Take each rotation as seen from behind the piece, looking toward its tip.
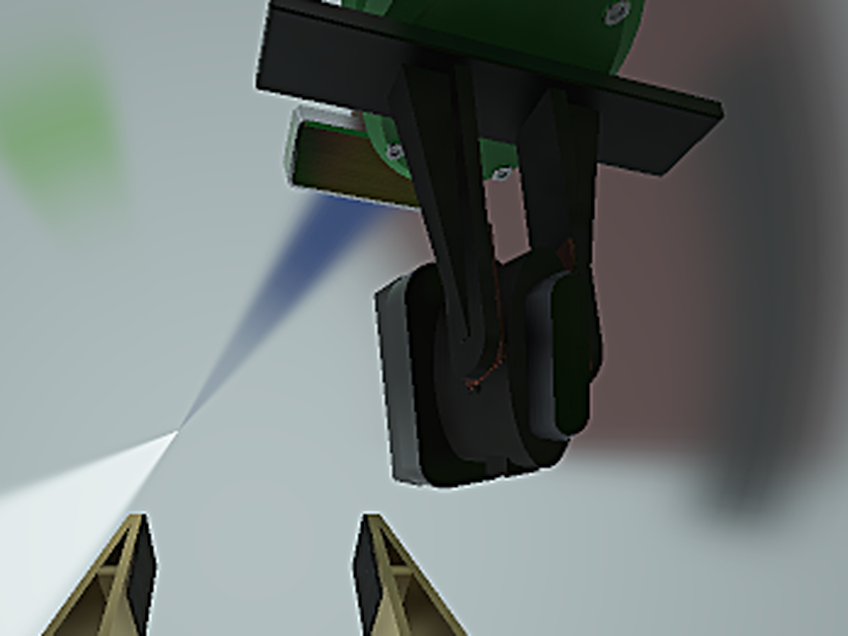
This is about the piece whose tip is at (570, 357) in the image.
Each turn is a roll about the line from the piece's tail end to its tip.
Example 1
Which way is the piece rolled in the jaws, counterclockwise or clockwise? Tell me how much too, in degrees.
Clockwise, 15 degrees

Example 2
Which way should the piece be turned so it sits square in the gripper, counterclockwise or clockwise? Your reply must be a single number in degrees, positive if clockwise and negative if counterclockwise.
-15

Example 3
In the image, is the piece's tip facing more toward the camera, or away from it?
Toward
